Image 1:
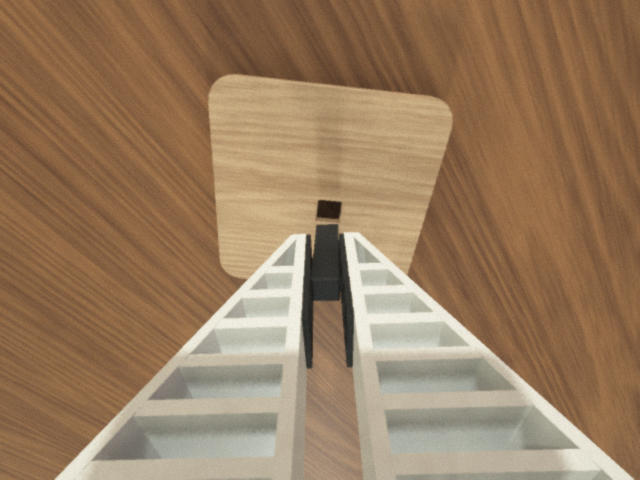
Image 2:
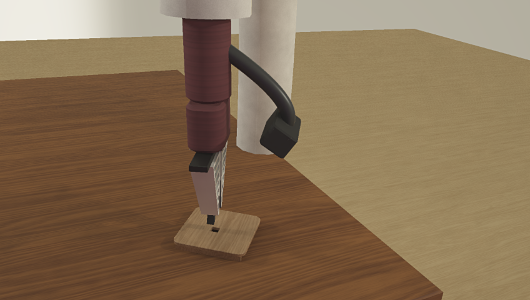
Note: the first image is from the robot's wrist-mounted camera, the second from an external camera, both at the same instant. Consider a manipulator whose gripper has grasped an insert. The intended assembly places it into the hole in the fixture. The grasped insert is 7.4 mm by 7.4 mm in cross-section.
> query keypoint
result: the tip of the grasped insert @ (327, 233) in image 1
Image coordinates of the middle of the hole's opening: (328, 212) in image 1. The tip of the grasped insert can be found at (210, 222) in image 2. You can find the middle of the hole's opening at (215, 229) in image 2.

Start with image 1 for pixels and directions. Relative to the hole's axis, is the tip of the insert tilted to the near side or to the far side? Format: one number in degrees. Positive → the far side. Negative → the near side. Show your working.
Tip at (327, 233)
30 mm back along its center line: (325, 287)
If it were straight, that would be at (328, 291)
The difference has a component of 3.7 px to the near side
At about 2.95 px/mm, that's 3.7 / 2.95 = 1.3 mm
Its back end leans asin(1.3 / 30) = 2° that way, so its tip points to the far side
=> 2
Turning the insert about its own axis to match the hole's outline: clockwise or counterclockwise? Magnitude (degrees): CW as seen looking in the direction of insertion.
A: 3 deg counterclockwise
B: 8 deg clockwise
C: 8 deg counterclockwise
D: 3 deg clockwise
B
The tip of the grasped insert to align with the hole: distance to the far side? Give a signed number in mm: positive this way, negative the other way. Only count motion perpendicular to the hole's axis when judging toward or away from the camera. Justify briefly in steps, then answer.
Image 1: tip at (327, 233), hole at (328, 212)
Image 2: tip at (210, 222), hole at (215, 229)
Let g be the gap along the axis, d the offset away from image 1's camera, and s the offset to the right in image 1
s ≈ -0.6 mm
In image 1 it looks 7.2 mm out along the axis: 0.45 g + 0.89 d + 0.01 s = 7.2
In image 2 it looks 6.5 mm out along the axis: 0.84 g + 0.1 d - 0.53 s = 6.5
Solving: g = 6.8 mm, d = 4.7 mm
=> -4.7
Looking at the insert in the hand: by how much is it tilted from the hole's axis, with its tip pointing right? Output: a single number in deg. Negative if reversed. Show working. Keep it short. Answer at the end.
Tip at (327, 233)
30 mm back along its center line: (325, 287)
If it were straight, that would be at (328, 291)
The difference has a component of 2.5 px left
At about 3.83 px/mm, that's 2.5 / 3.83 = 0.7 mm
Its back end leans asin(0.7 / 30) = 1° that way, so its tip points right
=> 1
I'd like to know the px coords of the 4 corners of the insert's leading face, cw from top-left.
(317, 224), (337, 224), (337, 241), (318, 241)
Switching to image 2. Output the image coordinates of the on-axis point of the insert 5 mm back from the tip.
(211, 218)
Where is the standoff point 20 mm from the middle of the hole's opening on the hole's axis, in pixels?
(215, 212)
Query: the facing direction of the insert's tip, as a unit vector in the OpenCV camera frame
[-0.11, 0.92, 0.38]
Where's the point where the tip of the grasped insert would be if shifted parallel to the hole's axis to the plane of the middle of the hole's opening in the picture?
(210, 228)
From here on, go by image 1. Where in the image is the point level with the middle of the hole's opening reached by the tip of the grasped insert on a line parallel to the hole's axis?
(327, 223)
